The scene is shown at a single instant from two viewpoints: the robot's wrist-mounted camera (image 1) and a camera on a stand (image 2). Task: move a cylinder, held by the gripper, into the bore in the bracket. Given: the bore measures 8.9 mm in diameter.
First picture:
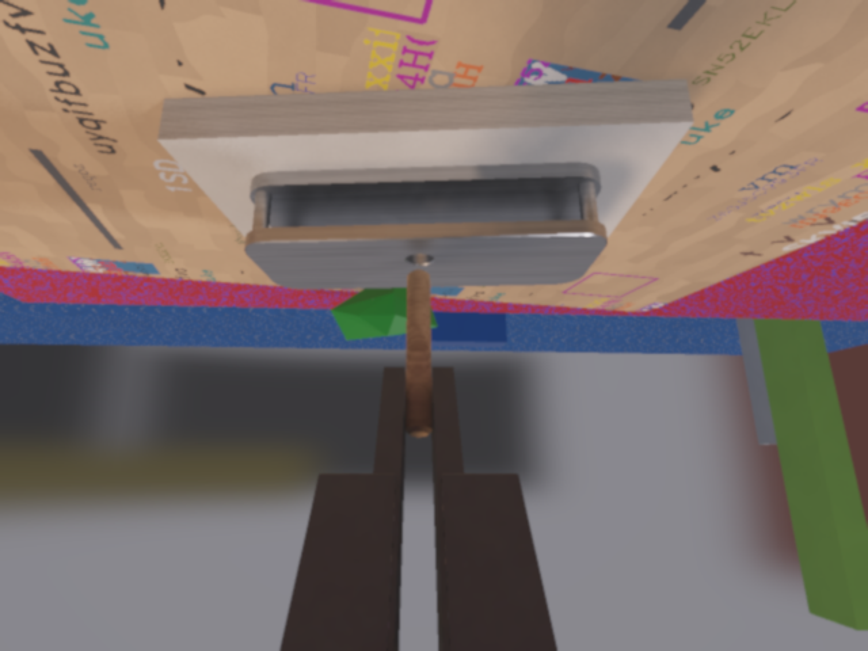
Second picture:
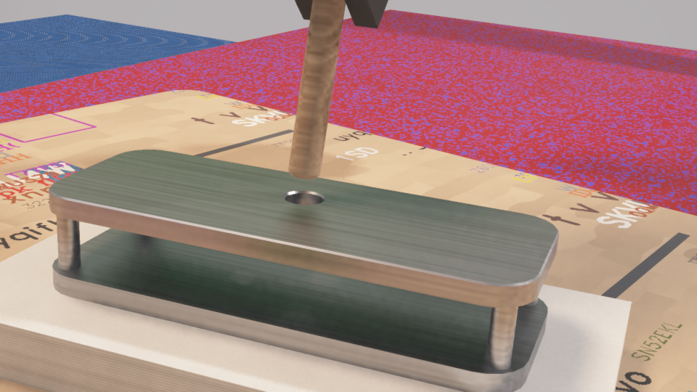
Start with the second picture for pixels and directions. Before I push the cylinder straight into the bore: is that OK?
No. Tilt the cylinder's tail end 6° left and 13° towards the camera, pivoting on its tip. Then guide it straight in.
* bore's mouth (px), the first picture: [419, 259]
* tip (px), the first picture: [418, 273]
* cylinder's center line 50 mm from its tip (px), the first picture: [418, 425]
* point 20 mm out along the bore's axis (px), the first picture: [420, 319]
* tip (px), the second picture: [303, 177]
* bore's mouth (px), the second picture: [304, 197]
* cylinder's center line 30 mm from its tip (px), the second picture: [322, 46]
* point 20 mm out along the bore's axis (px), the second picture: [308, 113]
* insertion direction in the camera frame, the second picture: [-0.06, 0.94, 0.33]
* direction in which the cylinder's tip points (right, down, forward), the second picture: [-0.15, 0.98, 0.11]
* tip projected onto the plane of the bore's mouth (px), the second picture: [302, 197]
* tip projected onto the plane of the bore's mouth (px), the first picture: [418, 260]

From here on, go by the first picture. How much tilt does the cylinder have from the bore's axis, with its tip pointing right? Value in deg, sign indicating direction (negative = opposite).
0
